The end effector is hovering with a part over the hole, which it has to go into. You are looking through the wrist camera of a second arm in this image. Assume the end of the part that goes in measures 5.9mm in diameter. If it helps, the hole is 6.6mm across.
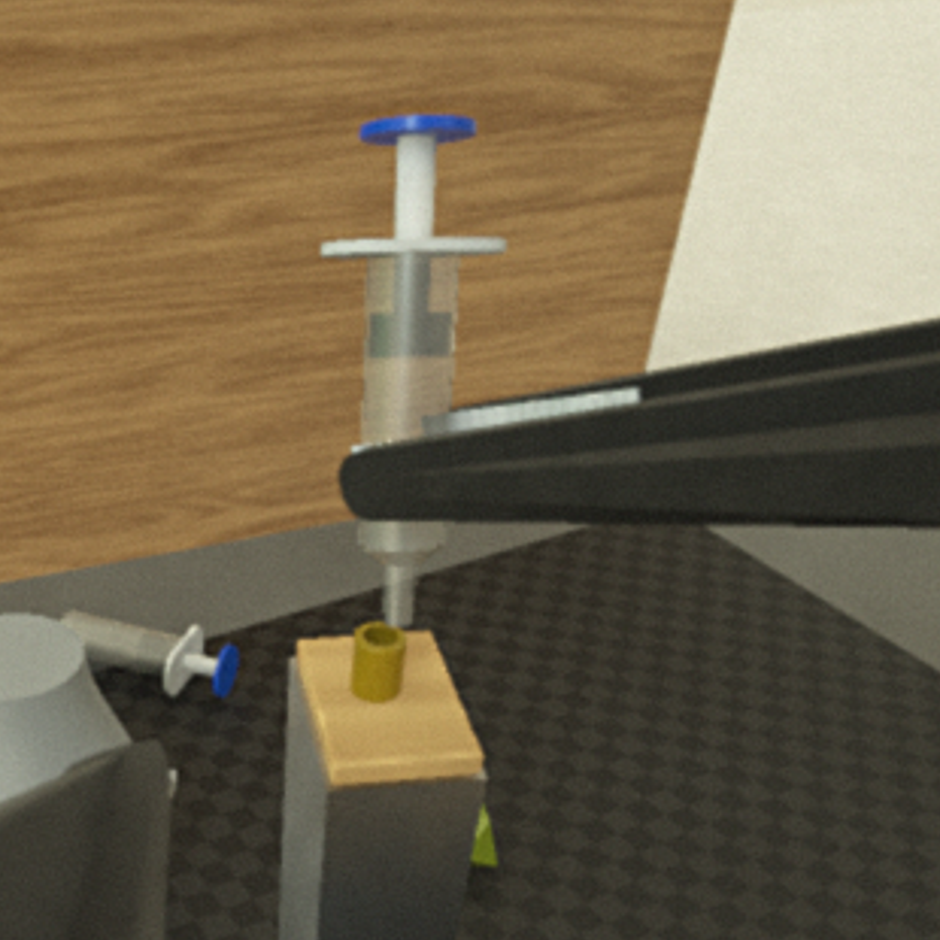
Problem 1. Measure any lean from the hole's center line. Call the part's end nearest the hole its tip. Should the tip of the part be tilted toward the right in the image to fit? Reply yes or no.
no

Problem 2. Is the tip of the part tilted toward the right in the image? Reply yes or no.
yes

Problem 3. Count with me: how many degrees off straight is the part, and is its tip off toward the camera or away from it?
20 degrees, toward the camera.

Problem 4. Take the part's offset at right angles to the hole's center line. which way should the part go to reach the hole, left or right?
left
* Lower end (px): (398, 623)
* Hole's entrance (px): (380, 635)
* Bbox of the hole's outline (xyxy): [362, 625, 399, 646]
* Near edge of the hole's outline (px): (379, 646)
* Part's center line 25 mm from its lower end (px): (404, 469)
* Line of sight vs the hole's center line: 58°
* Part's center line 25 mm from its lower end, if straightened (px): (414, 485)
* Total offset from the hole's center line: 3.3 mm
